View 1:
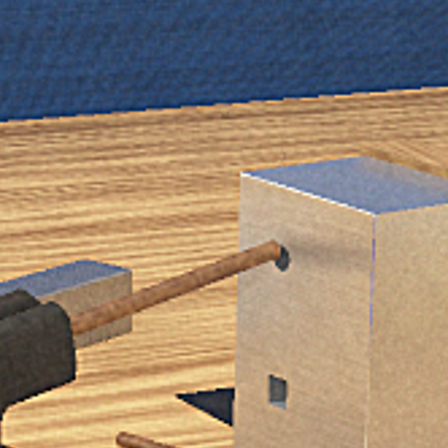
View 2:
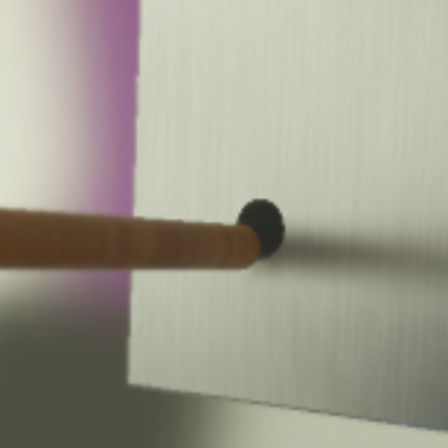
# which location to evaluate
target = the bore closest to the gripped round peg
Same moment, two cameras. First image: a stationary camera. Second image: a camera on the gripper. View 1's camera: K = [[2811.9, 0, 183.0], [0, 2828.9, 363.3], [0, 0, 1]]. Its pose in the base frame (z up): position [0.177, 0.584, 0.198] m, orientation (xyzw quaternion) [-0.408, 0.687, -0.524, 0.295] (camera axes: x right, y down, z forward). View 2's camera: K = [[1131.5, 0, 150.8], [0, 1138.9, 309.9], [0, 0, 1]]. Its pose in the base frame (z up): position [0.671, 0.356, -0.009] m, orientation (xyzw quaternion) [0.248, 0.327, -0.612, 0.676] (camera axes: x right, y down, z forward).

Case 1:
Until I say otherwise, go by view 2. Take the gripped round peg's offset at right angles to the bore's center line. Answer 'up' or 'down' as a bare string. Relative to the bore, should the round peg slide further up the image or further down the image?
up
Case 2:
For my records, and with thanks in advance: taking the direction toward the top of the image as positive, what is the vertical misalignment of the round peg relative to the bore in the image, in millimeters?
-1.7 mm
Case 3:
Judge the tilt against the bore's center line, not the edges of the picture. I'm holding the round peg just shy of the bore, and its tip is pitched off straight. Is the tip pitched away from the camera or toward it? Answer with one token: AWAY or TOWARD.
AWAY
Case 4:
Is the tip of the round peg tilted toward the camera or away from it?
away
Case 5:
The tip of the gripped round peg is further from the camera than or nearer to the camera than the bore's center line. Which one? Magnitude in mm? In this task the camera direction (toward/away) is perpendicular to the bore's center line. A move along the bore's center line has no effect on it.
Further, 1.8 mm
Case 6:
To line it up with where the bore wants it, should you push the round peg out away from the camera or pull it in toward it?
Pull in
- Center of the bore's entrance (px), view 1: [281, 258]
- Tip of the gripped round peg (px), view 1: [275, 249]
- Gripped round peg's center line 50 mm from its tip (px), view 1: [85, 321]
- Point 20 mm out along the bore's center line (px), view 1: [207, 270]
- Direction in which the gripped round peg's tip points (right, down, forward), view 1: [0.80, -0.32, 0.51]
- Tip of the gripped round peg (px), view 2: [239, 247]
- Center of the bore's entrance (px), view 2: [259, 229]
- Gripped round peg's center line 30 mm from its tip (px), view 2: [43, 240]
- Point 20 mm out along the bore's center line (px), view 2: [106, 220]
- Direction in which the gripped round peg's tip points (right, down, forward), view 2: [0.52, -0.03, 0.86]
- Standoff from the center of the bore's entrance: 0.5 mm
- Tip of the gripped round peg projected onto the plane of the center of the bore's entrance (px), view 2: [242, 247]
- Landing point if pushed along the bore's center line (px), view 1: [277, 248]
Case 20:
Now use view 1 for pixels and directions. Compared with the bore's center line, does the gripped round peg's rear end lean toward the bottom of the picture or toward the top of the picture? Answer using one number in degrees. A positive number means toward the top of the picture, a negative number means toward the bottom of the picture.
-10
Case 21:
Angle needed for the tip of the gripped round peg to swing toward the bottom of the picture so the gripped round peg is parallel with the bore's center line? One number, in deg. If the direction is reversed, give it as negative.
10
